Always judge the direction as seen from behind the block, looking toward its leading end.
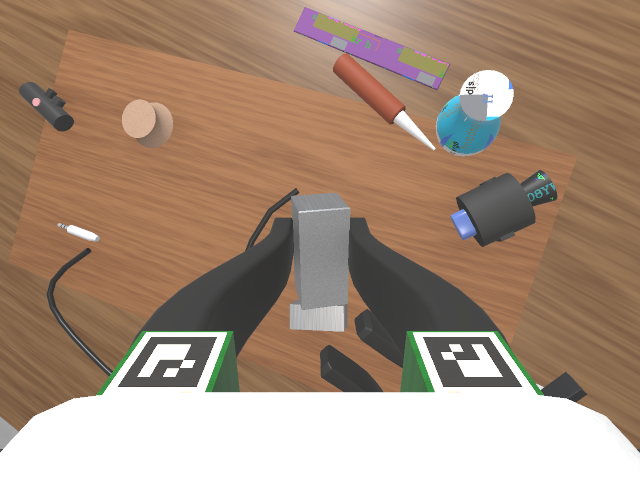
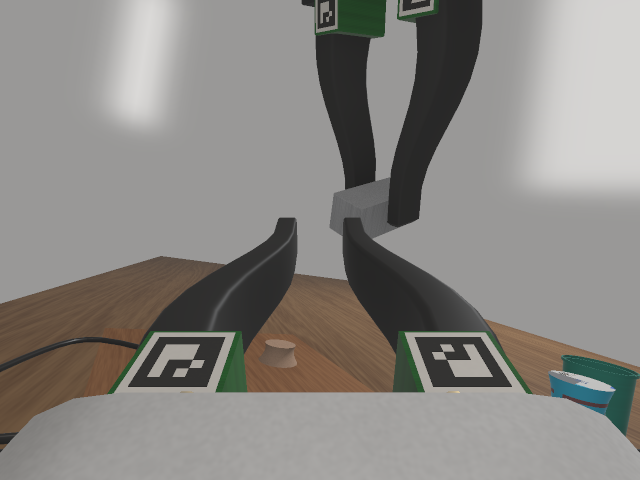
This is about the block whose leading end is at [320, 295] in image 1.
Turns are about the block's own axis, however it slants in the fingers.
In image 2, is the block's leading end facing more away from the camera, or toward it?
toward
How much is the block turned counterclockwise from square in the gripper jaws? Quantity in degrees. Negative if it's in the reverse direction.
12
